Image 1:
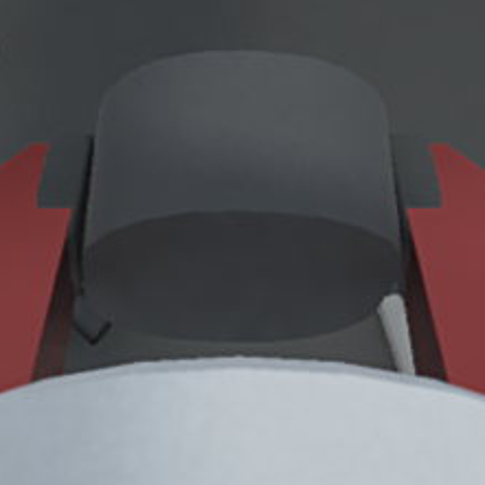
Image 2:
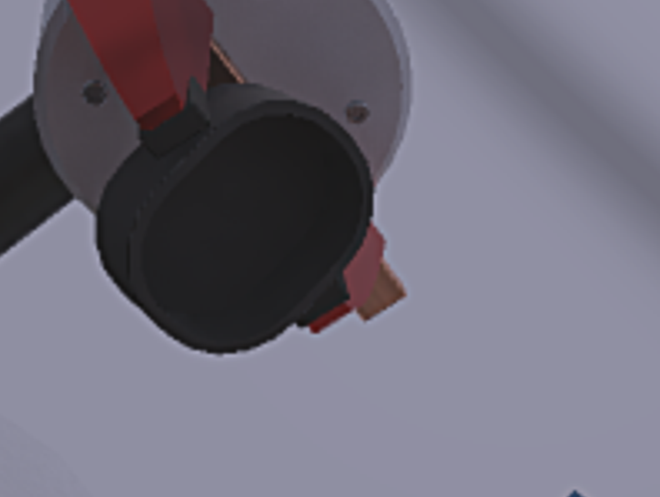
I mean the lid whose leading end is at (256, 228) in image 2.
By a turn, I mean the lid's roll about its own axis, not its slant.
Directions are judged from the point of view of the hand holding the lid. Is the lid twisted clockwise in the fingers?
yes
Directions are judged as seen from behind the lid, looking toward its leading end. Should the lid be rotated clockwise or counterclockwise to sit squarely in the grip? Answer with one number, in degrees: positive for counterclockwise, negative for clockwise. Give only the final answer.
5
